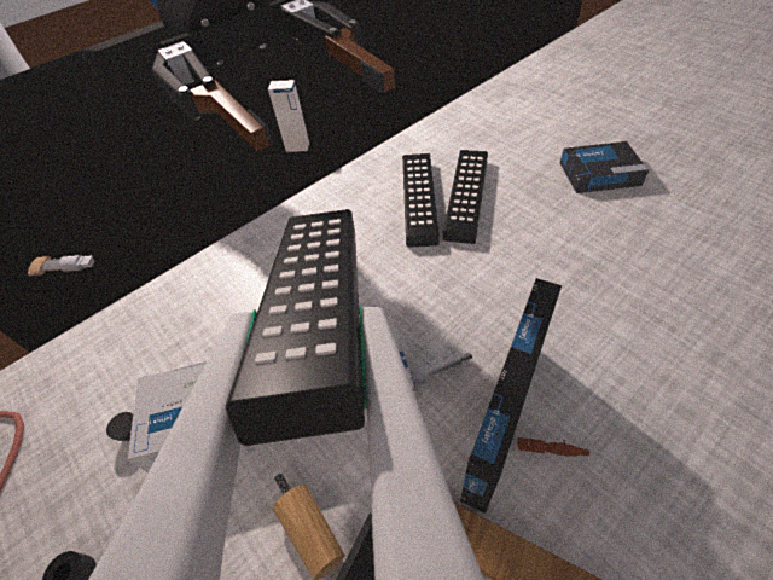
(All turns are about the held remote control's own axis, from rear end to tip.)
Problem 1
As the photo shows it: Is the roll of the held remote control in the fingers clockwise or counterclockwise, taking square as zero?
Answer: Counterclockwise
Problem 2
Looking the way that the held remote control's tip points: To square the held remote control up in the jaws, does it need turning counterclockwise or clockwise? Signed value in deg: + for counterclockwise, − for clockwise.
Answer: -6.6
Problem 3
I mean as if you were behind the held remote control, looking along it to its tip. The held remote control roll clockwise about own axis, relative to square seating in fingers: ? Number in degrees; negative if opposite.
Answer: -6.6
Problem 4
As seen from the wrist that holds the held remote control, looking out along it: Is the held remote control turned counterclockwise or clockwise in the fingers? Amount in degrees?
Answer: Counterclockwise, 6.6 deg
